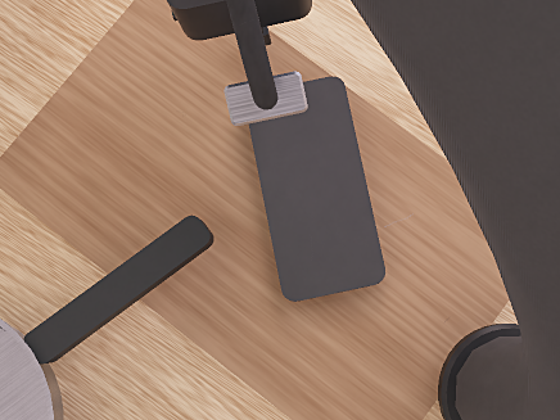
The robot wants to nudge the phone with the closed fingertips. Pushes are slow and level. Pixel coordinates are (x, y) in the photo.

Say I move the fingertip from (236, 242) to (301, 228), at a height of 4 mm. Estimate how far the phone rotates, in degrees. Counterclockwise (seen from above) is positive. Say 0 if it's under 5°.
17
